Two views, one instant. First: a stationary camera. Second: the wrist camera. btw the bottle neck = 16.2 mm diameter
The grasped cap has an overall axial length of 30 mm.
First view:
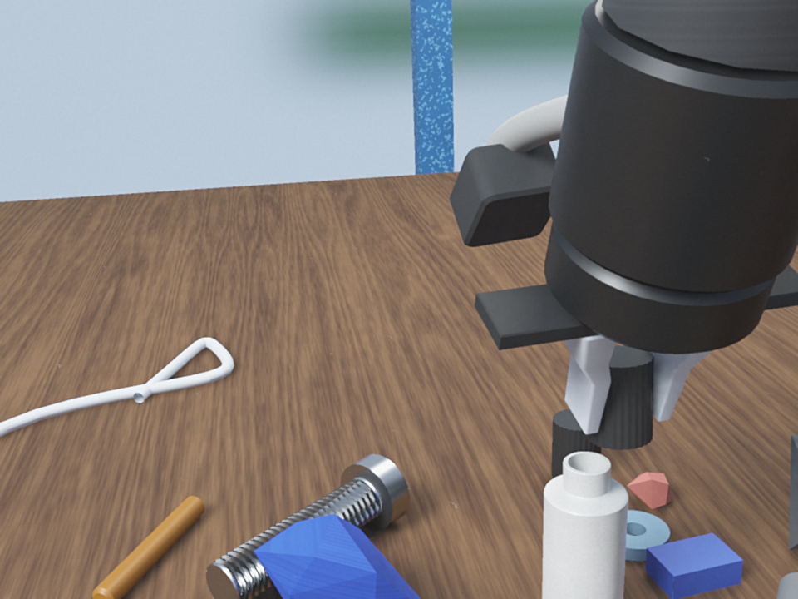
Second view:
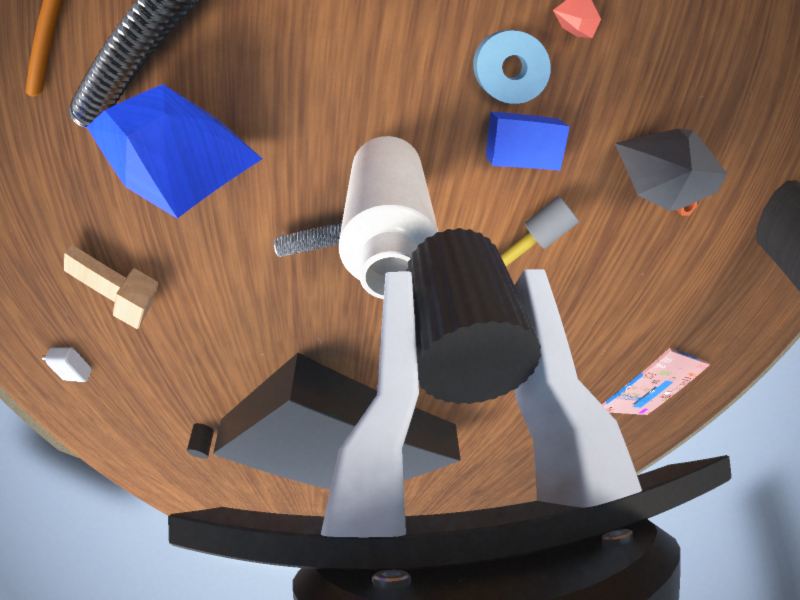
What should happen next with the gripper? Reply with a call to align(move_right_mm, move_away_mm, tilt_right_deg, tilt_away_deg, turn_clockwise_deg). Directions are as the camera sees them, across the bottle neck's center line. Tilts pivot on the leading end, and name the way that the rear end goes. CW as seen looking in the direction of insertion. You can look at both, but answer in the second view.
align(-15.8, 3.4, 0, 4, 0)

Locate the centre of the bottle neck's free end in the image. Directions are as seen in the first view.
[587, 462]

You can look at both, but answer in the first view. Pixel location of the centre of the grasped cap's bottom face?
[618, 436]

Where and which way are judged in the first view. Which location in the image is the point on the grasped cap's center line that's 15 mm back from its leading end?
[618, 396]

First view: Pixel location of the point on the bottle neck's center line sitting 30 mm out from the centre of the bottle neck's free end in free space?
[589, 382]

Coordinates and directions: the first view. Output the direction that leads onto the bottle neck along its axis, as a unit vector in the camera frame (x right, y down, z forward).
[0.03, 0.94, 0.33]

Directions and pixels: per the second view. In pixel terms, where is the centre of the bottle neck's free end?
[391, 277]

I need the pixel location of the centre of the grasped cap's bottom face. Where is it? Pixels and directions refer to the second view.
[454, 270]

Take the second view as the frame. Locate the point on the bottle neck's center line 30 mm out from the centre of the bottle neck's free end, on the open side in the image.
[395, 376]

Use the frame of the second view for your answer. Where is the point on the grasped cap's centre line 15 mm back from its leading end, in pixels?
[465, 312]

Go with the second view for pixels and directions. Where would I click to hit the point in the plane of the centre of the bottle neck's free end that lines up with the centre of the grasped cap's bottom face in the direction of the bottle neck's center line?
[451, 258]

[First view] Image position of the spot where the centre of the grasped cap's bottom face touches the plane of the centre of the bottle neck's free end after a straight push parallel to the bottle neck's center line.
[618, 447]

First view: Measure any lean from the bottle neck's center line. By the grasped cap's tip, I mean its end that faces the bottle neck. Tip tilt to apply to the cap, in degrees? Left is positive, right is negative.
+2°
